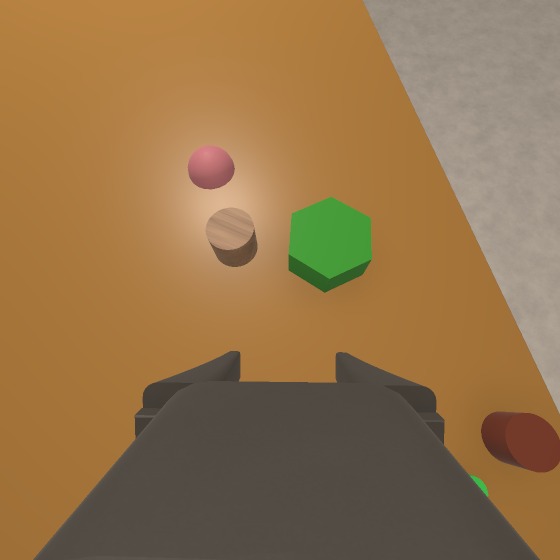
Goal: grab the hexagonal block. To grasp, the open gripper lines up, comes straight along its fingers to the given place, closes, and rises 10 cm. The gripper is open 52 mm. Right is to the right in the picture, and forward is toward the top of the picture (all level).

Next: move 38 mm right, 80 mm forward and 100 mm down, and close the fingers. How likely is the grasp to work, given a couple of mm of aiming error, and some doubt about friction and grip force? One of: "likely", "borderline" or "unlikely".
unlikely

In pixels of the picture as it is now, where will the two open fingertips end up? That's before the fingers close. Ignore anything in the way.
(299, 288) and (355, 288)

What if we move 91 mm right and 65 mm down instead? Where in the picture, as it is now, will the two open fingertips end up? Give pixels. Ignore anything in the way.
(375, 373) and (446, 374)

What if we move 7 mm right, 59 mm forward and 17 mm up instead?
(253, 254) and (345, 254)

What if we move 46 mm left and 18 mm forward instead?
(162, 332) and (252, 332)

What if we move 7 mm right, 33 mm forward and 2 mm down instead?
(254, 307) and (342, 308)
